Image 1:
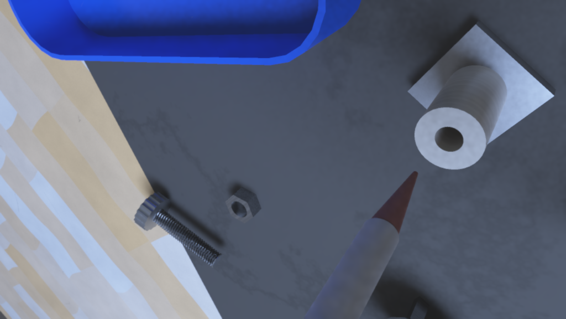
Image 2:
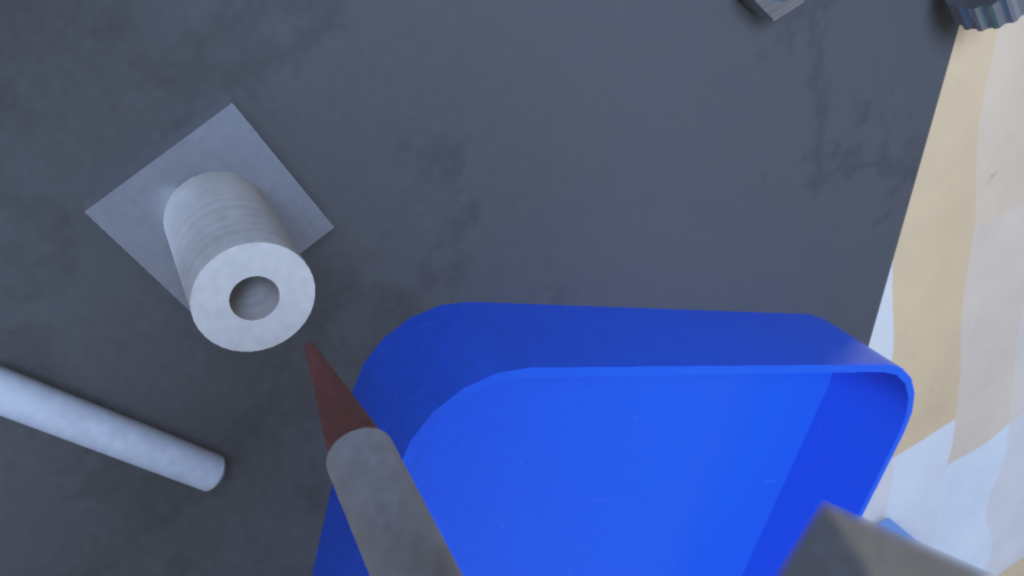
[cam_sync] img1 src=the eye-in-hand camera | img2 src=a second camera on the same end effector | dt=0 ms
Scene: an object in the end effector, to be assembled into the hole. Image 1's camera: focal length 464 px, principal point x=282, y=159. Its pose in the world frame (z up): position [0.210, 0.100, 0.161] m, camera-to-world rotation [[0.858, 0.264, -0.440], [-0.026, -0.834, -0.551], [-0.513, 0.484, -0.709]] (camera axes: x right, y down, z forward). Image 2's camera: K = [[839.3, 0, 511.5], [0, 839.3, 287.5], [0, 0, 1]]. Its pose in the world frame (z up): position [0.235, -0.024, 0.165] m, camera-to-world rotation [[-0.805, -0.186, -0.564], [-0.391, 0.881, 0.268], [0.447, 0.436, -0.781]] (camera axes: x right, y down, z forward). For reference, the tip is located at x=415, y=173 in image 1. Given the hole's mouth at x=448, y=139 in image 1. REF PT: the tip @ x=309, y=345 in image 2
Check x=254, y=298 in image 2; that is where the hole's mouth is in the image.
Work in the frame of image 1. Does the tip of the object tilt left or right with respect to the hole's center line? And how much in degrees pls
Left, 1 degree
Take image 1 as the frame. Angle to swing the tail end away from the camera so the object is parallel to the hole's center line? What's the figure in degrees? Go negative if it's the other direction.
1
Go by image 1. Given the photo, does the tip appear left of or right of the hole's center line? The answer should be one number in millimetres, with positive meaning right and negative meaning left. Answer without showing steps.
-3.1
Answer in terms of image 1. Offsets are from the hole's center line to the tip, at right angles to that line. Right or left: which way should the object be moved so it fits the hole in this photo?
right
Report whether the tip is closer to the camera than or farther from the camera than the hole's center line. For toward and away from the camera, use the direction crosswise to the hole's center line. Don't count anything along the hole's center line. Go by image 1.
Farther
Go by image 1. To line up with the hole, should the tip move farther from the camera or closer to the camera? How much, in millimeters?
Closer, 3.0 mm
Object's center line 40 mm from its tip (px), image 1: x=358, y=271
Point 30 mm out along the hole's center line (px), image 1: x=416, y=195
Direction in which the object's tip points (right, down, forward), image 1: [0.50, -0.47, 0.73]
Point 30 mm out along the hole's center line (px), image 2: x=300, y=397
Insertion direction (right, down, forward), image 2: [-0.45, -0.44, 0.78]
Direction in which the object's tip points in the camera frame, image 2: [-0.42, -0.45, 0.79]
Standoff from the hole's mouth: 18.2 mm
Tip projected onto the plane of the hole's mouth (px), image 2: x=280, y=291
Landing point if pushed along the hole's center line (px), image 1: x=434, y=142
